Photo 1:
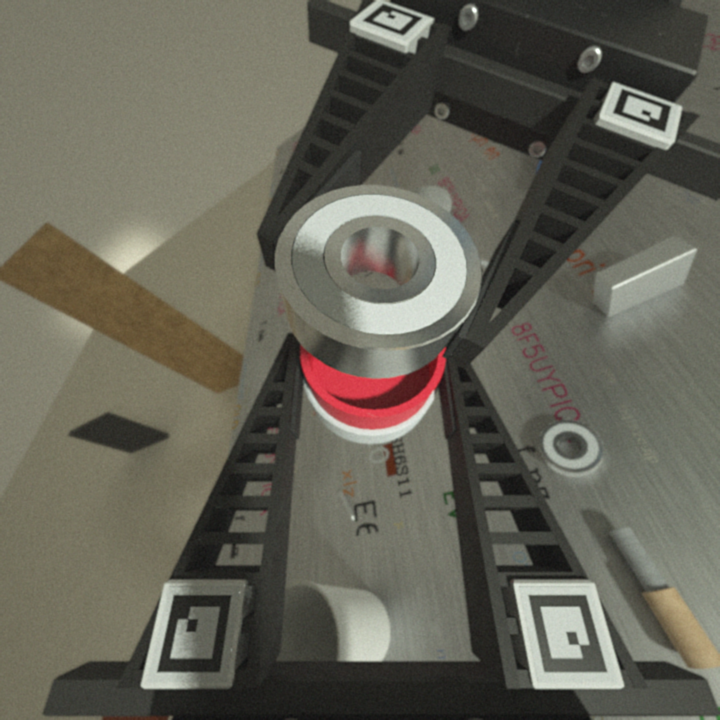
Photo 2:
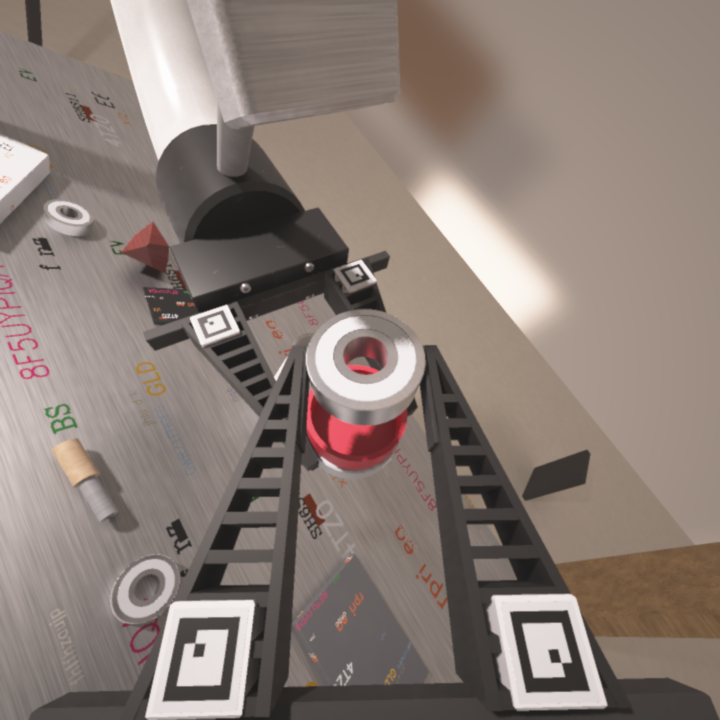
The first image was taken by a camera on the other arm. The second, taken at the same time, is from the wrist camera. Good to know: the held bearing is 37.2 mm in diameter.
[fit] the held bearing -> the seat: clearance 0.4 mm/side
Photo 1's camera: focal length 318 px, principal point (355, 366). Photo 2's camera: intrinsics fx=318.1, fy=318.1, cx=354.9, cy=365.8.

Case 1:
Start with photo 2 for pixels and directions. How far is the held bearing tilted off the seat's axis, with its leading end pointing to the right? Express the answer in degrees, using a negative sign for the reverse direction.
4.1
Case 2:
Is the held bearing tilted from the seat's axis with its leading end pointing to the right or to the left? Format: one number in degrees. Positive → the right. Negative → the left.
4.1
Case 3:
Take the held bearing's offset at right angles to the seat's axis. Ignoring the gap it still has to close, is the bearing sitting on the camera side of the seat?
No
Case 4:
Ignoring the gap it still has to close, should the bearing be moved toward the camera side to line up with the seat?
Yes
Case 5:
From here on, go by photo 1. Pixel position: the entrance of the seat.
(372, 346)
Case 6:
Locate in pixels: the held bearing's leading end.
(372, 297)
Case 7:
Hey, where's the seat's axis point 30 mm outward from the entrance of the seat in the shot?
(380, 277)
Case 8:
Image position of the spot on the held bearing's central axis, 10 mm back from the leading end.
(378, 266)
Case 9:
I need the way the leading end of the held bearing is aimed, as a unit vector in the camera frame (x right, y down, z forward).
[-0.07, 0.39, 0.92]
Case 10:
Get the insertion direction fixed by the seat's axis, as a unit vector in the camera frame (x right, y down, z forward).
[0.00, 0.42, 0.91]
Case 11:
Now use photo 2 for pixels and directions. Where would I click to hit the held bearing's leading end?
(364, 374)
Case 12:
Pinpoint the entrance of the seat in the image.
(356, 409)
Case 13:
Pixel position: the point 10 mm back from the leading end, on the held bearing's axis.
(365, 359)
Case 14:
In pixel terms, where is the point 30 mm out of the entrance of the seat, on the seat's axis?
(365, 374)
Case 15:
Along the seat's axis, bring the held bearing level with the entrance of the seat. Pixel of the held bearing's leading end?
(357, 403)
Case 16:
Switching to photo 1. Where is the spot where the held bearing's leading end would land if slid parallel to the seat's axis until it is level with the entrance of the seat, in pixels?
(368, 353)
